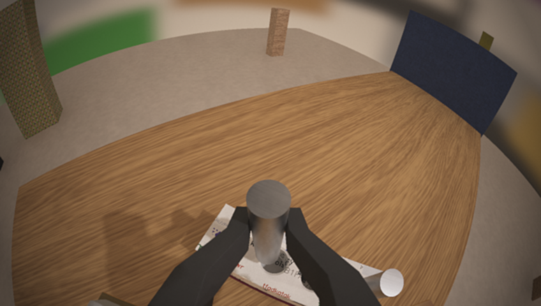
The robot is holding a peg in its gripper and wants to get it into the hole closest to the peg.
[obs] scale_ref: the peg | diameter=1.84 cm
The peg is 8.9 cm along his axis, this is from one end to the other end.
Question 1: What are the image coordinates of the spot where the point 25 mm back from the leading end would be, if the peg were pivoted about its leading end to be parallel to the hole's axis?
(269, 245)
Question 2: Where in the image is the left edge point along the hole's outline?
(260, 259)
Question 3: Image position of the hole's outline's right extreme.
(288, 260)
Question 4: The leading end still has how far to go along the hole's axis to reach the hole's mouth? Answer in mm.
Hard to tell when looking along the axis: roughly 7 to 27 mm. A look from the side would help.
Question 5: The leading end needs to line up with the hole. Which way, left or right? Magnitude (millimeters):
6.7 mm right
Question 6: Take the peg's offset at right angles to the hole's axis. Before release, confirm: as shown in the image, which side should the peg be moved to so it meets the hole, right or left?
Right
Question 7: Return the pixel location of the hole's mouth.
(274, 260)
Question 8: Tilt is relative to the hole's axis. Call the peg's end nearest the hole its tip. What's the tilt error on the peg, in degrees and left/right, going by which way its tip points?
3° right
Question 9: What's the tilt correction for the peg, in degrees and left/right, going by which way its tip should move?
3° left
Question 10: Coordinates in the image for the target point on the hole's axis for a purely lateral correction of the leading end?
(275, 257)
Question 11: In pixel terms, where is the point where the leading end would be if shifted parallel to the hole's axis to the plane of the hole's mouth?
(266, 256)
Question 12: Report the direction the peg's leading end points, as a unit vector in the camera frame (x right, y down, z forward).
[-0.02, 0.67, 0.74]
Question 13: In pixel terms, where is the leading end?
(267, 253)
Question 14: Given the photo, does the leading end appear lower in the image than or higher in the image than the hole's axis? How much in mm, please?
2.8 mm higher
